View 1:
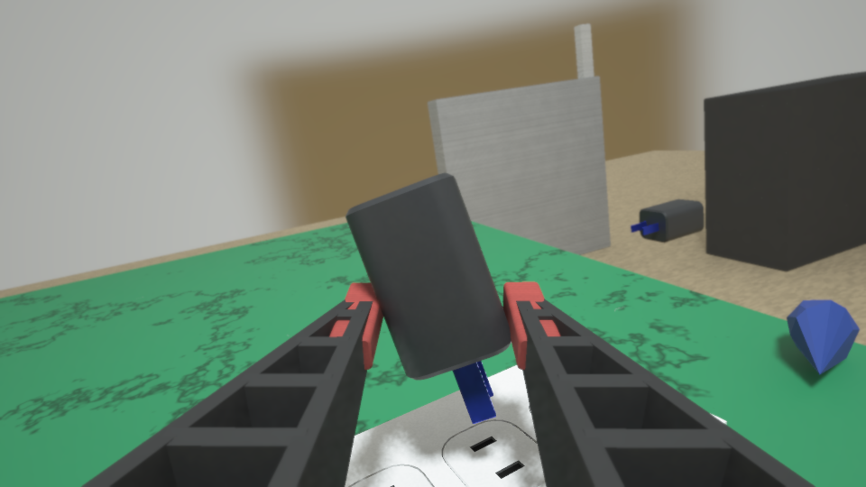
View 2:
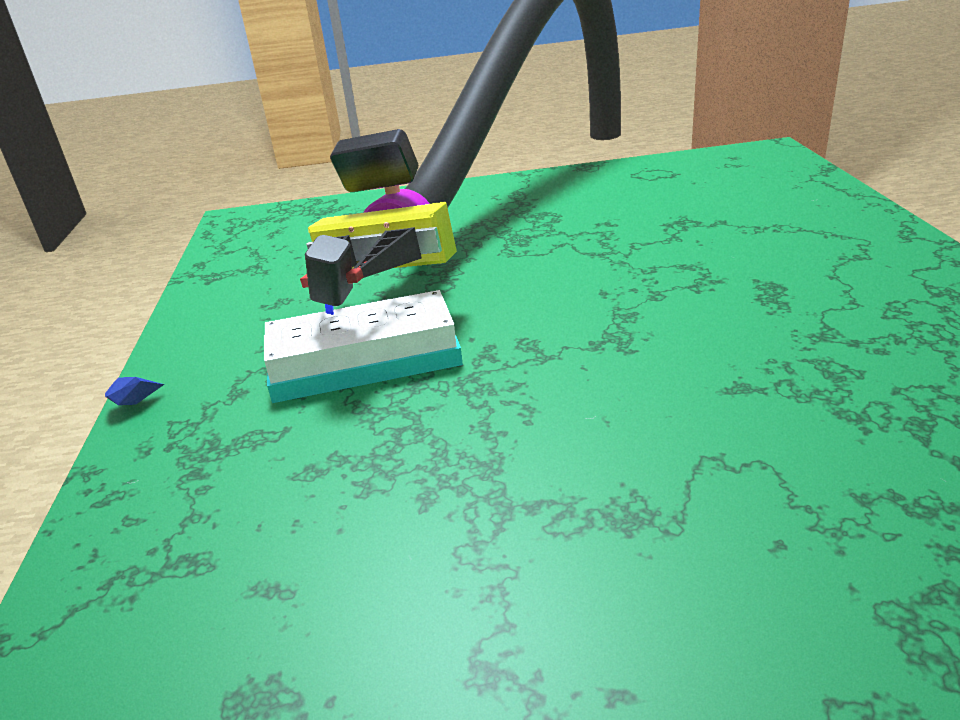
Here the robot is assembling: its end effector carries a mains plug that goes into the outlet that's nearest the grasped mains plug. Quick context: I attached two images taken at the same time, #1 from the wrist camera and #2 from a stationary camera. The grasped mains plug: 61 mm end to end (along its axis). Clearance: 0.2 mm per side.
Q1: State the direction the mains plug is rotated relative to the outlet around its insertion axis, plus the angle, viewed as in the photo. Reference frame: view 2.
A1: clockwise, 29°
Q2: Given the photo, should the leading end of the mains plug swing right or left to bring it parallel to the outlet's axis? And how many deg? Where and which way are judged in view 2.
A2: 5° right
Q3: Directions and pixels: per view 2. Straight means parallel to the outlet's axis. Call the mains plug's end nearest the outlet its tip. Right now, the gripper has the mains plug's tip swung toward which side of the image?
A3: Left
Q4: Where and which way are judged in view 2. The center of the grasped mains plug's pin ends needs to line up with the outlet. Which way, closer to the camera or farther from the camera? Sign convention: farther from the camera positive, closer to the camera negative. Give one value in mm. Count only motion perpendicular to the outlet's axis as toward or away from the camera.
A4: +0.5
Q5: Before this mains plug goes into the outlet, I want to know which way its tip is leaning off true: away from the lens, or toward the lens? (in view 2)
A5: Away from the lens
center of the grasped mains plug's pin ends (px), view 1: (483, 408)
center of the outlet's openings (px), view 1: (496, 456)
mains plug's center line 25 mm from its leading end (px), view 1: (450, 320)
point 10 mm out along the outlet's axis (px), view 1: (491, 424)
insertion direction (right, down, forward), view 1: [0.15, 0.96, 0.24]
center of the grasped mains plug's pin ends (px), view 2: (333, 309)
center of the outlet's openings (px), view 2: (335, 325)
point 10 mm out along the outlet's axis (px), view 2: (332, 314)
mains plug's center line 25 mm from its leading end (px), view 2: (330, 284)
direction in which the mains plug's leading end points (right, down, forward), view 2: [-0.06, 0.70, 0.71]
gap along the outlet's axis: 15.0 mm
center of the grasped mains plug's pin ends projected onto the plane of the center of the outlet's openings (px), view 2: (336, 325)
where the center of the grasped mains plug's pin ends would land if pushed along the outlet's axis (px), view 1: (491, 457)
